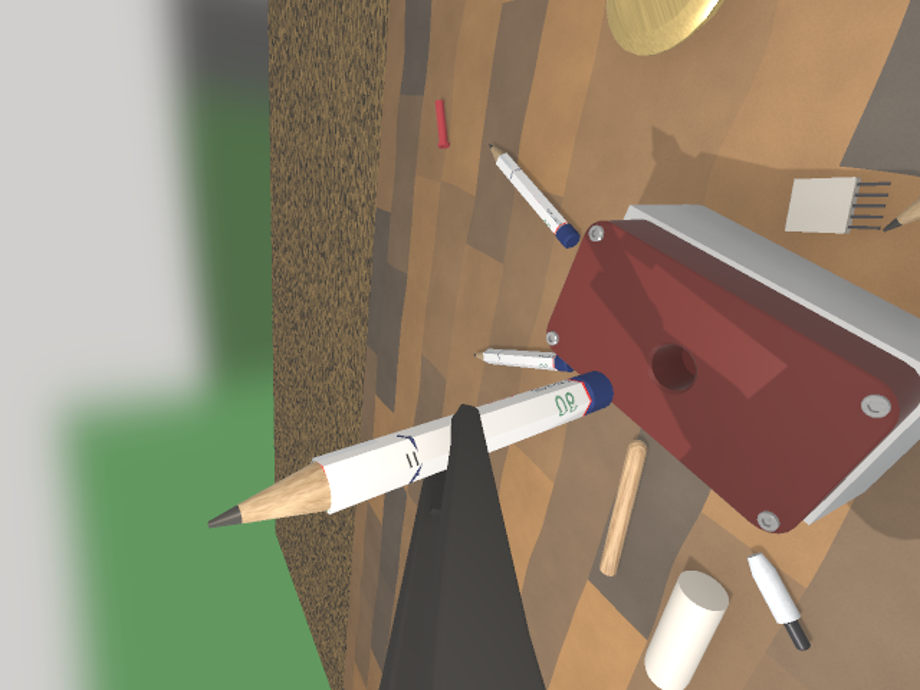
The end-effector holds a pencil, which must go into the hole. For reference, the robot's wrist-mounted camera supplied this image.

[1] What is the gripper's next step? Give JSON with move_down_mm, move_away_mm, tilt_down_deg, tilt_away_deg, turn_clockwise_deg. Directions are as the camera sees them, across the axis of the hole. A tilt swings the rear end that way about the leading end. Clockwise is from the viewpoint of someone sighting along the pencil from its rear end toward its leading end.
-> {"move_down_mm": 1.2, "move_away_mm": -0.1, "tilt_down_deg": 0, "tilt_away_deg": 0, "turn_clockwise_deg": 0}
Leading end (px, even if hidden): (599, 389)
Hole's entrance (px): (671, 368)
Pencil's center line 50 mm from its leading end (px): (459, 437)
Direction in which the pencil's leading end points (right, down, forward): [0.79, -0.17, 0.59]
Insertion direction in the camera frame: [0.79, -0.17, 0.59]
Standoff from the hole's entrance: 36 mm
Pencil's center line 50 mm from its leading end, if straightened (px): (458, 437)
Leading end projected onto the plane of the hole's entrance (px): (669, 364)
